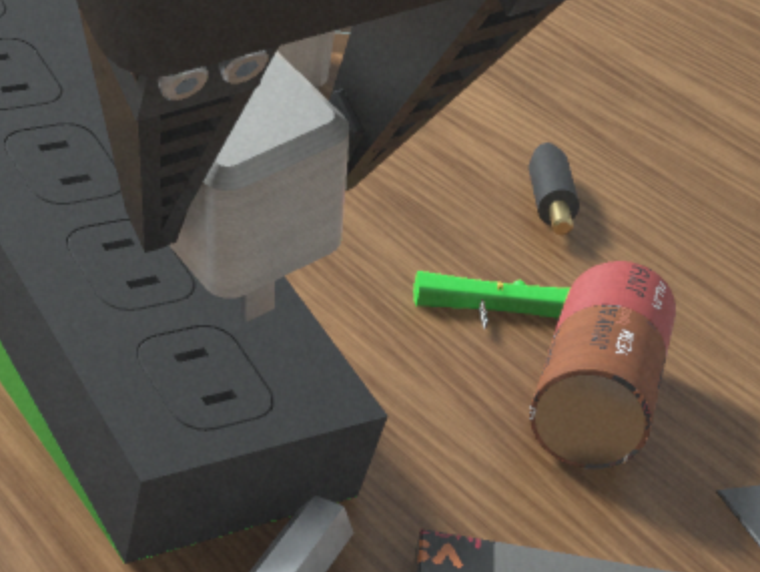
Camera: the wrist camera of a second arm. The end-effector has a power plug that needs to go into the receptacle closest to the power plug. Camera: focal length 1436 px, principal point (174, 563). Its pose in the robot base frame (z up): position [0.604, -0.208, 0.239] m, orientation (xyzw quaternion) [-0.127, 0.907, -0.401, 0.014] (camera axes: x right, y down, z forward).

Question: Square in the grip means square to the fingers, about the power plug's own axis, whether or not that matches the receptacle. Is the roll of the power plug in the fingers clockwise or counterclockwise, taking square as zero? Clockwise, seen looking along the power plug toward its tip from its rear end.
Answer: Counterclockwise
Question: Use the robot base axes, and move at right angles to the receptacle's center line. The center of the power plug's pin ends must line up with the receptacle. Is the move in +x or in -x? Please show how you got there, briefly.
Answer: Move right ≈ -2.7 mm, along [-0.99, -0.09, -0.10]
Move away from the camera ≈ 3.6 mm, along [0.07, -0.99, 0.13]
x: -2.7 × -0.99 + 3.6 × 0.07 = 2.9 mm
=> +x
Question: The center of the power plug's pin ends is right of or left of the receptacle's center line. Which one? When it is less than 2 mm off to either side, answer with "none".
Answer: Right
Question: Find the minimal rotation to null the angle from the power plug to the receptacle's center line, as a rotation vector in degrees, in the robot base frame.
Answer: [8, -9, 2]
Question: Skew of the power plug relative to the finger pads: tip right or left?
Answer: Right
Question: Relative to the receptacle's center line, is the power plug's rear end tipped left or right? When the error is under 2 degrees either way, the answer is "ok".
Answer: Left
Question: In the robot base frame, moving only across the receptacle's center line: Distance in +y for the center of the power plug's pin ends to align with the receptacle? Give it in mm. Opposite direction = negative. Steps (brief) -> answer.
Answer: Move right ≈ -2.7 mm, along [-0.99, -0.09, -0.10]
Move away from the camera ≈ 3.6 mm, along [0.07, -0.99, 0.13]
y: -2.7 × -0.09 + 3.6 × -0.99 = -3.3 mm
=> -3.3
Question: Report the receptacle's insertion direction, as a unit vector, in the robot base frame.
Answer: [0.11, -0.12, -0.99]
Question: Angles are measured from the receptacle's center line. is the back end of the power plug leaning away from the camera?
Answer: no
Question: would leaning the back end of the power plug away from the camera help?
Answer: yes
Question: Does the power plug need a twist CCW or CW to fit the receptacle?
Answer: It needs a 5° twist CW.
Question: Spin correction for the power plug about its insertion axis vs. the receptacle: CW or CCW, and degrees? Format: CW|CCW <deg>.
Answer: CW 5
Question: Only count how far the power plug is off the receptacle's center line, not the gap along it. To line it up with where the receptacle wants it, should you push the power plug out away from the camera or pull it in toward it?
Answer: Push out
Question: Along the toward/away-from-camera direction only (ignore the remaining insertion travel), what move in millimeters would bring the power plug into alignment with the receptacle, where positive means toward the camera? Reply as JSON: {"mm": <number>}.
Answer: {"mm": -3.6}
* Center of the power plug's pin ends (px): (239, 293)
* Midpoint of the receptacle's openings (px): (205, 376)
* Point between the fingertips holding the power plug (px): (241, 199)
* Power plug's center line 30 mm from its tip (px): (237, 168)
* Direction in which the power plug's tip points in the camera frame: [0.05, 0.54, 0.84]
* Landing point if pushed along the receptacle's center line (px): (215, 391)
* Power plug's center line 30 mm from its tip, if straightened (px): (271, 158)
